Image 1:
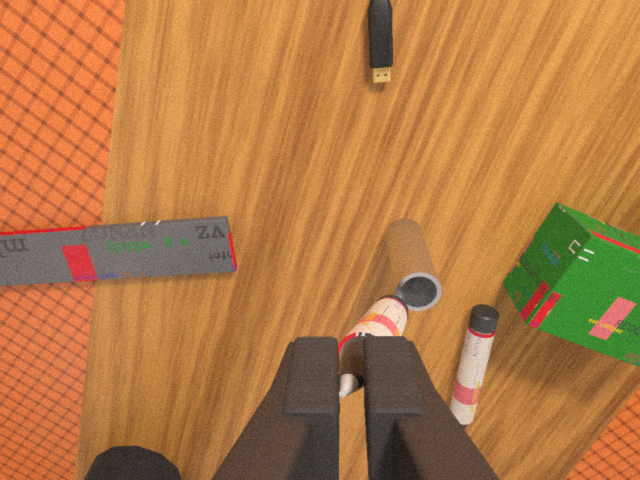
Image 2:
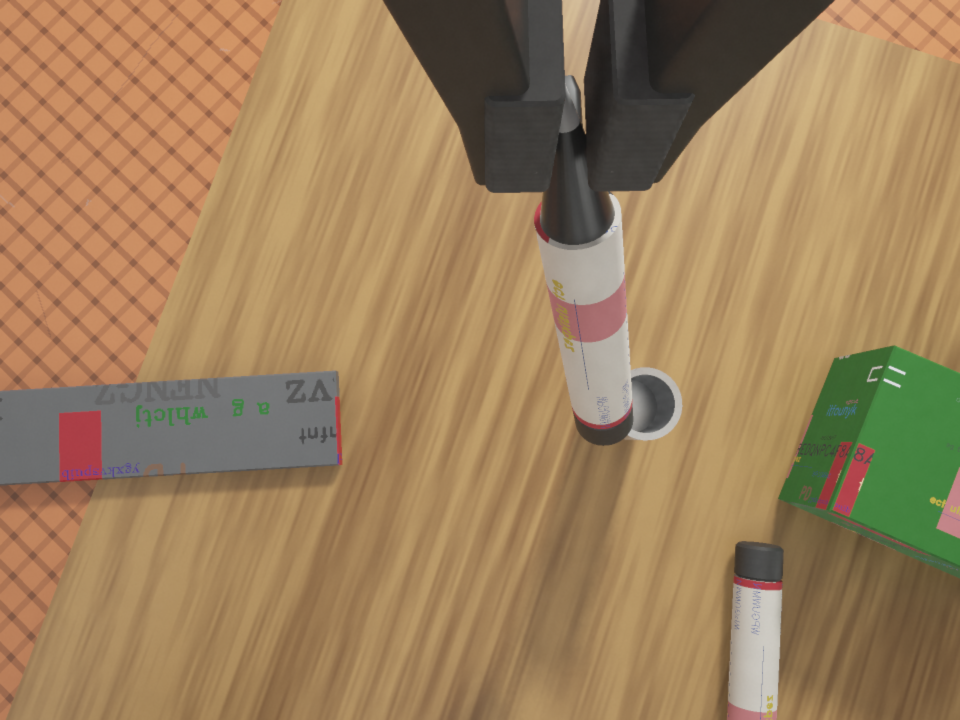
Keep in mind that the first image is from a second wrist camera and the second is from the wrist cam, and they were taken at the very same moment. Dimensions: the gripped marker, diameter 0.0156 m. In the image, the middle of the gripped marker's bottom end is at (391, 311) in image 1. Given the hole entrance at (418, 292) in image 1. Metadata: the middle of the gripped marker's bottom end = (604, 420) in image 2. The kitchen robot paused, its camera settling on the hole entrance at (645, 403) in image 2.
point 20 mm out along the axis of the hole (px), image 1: (425, 318)
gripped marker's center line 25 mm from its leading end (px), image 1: (385, 321)
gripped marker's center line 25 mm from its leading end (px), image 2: (598, 375)
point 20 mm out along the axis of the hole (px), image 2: (661, 400)
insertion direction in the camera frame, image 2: [0.01, 0.09, 1.00]
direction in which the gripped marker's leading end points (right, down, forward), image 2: [0.19, 0.51, 0.84]
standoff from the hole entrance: 8 mm
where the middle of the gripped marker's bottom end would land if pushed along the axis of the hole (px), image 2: (599, 421)
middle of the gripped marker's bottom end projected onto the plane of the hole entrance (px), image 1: (389, 301)

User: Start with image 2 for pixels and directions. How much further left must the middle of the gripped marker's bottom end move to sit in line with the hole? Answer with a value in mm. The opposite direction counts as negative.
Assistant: -13

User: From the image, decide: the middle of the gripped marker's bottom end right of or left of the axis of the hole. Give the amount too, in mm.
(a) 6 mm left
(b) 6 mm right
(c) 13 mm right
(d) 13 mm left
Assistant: d

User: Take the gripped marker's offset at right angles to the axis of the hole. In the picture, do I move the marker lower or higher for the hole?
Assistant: Move it higher in the picture.

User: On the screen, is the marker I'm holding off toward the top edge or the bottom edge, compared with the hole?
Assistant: bottom

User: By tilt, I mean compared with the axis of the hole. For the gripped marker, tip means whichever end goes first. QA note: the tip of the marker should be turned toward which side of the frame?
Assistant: Left

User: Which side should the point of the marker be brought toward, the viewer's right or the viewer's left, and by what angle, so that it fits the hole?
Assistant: The viewer's left, 11°

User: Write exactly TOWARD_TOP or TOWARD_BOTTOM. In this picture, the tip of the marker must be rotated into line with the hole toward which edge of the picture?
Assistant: TOWARD_TOP
